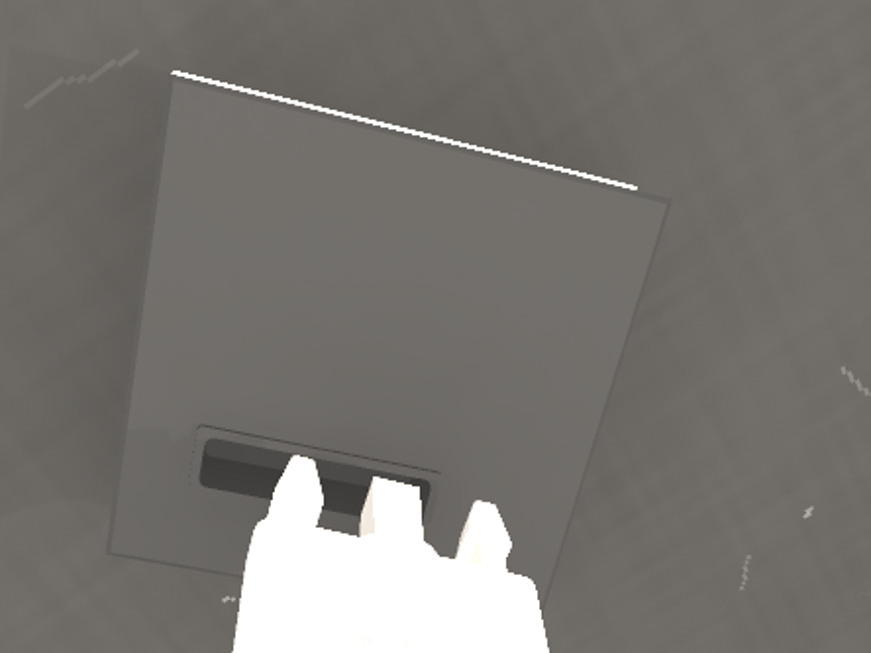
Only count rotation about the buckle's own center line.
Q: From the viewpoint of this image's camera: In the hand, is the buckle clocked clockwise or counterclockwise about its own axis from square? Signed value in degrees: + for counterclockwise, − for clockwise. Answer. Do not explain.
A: -17.7
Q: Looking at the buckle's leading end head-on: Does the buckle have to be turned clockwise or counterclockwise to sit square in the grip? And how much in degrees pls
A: Clockwise, 17.7°
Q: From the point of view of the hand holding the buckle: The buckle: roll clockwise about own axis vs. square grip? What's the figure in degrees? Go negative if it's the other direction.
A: +17.7
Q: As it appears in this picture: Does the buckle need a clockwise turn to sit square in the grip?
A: No
